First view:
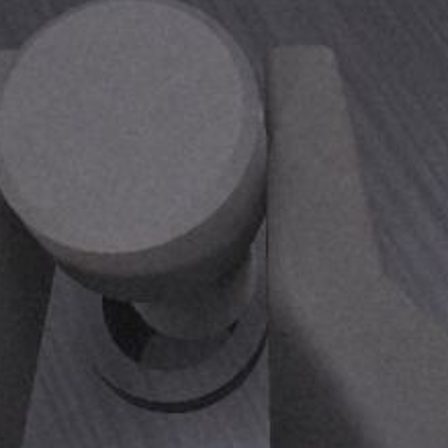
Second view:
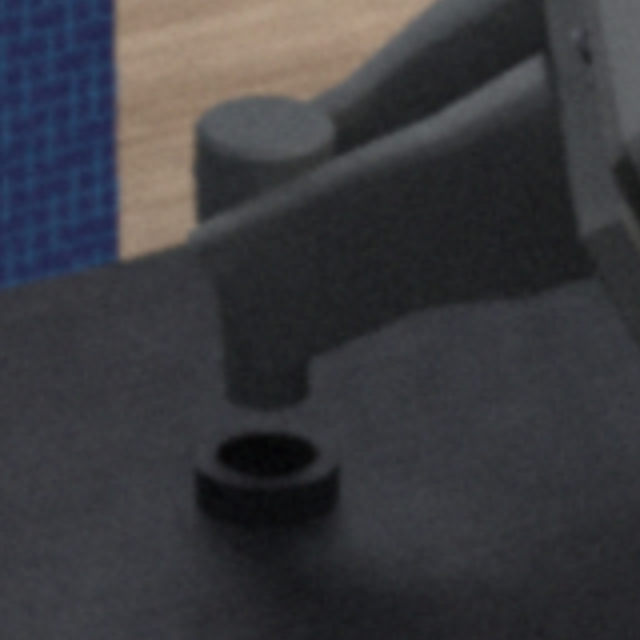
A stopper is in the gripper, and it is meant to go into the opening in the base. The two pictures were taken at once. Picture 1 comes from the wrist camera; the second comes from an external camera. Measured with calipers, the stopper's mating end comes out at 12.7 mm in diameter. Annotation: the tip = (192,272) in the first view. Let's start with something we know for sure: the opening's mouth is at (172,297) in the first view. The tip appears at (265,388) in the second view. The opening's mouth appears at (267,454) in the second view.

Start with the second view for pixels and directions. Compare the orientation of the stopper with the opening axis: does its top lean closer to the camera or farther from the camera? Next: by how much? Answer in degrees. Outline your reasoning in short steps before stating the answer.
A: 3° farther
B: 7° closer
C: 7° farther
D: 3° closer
If it were straight, the stopper would be seen about 64° from end-on
It's seen about 61° from end-on
Its top leans 64 - 61 = 3° closer to the camera, so its tip points farther from the camera
Answer: D
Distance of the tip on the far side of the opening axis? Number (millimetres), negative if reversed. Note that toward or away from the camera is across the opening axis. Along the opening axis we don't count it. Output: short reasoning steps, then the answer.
The second view: tip at (265,388), opening at (267,454)
The first view: tip at (192,272), opening at (172,297)
Let g be the gap along the axis, d the offset away from the second view's camera, and s the offset to the right in the second view
s ≈ -0.1 mm
In the second view it looks 8.5 mm out along the axis: 0.9 g + 0.45 d = 8.5
In the first view it looks 2.4 mm across the axis (right is positive): 0.96 d - 0.28 s = 2.4
Solving: g = 8.2 mm, d = 2.5 mm
Answer: +2.5
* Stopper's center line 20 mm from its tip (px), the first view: (161,203)
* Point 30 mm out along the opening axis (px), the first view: (145,198)
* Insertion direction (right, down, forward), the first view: [0.00, 0.52, 0.85]
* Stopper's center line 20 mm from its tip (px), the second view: (264,252)
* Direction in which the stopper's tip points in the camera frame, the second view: [-0.01, 0.90, 0.44]
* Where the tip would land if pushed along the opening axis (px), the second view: (266,446)
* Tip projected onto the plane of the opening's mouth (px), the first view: (197,295)
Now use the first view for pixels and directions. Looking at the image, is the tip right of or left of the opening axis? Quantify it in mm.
2.4 mm right
